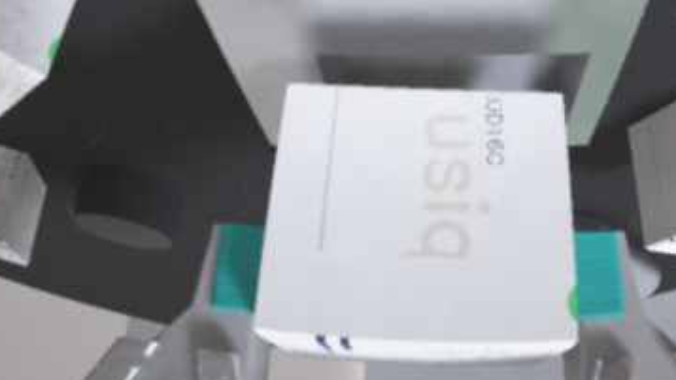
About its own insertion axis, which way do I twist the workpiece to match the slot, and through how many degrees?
Counterclockwise, through 2 degrees.

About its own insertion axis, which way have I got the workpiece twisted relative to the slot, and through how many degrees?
Clockwise, through 2 degrees.

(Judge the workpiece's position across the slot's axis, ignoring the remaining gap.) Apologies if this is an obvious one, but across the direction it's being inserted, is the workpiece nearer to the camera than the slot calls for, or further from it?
nearer

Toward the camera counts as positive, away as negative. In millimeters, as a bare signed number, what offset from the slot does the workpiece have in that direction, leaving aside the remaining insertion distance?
3.0

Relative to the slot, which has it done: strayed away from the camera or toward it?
toward

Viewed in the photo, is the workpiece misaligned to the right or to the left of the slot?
Left
